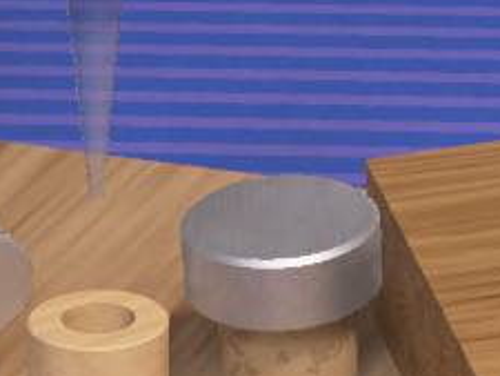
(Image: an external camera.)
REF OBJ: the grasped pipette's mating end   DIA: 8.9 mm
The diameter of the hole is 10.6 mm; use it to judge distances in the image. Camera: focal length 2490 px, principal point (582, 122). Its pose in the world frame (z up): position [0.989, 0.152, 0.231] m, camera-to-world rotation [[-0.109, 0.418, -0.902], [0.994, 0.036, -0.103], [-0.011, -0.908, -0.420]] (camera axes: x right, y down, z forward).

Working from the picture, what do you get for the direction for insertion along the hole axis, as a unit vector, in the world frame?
[0.08, -0.06, -0.99]
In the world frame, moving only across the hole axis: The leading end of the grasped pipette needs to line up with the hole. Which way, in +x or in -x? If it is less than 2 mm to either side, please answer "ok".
ok
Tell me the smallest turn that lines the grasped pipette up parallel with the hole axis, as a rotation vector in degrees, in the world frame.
[0, 0, 0]
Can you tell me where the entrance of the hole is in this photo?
(98, 318)
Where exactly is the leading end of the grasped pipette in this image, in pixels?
(96, 198)
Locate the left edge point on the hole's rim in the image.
(60, 318)
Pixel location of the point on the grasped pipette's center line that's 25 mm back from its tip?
(94, 29)
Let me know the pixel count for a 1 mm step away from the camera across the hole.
3.0
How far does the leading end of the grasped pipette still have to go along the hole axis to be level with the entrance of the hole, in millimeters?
18.2 mm
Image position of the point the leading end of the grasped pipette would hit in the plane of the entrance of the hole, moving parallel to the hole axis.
(96, 316)
